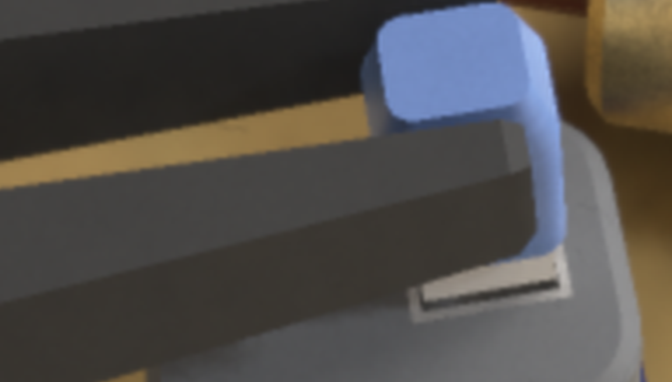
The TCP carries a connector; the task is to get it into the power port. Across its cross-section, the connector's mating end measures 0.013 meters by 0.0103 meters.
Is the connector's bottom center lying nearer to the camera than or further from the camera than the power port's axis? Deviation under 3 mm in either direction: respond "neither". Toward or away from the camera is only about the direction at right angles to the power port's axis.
neither

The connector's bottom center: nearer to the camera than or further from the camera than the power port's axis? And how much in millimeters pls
0.2 mm further

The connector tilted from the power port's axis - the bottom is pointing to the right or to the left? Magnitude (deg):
0°

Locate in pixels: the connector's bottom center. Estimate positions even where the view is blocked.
[482, 244]

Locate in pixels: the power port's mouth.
[482, 250]

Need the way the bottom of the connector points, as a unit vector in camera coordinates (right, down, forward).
[0.00, 0.44, 0.90]

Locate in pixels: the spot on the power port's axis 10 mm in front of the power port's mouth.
[475, 203]

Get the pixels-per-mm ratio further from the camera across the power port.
9.0

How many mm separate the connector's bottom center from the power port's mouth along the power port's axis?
1.0 mm

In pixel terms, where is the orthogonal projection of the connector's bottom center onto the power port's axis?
[481, 246]

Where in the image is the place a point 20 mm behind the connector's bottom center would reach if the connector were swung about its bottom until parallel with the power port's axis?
[466, 141]

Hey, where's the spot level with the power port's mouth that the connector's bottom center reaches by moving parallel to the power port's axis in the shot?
[483, 248]

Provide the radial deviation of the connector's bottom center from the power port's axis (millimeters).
0.2
